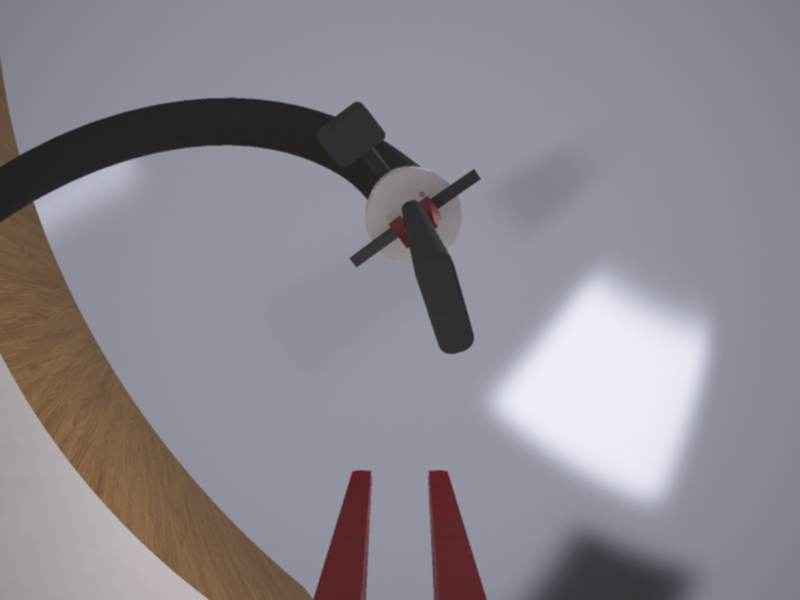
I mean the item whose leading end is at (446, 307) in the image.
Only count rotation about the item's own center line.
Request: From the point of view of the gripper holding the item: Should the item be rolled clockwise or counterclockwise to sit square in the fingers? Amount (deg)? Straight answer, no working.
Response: 18° clockwise

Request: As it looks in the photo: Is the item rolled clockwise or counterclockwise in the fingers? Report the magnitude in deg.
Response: 18° clockwise

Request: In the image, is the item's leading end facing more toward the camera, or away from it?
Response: toward

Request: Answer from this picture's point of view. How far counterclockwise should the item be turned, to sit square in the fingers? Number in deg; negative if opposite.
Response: 18

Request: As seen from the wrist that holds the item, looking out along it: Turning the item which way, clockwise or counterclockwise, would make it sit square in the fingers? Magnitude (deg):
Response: 18° clockwise
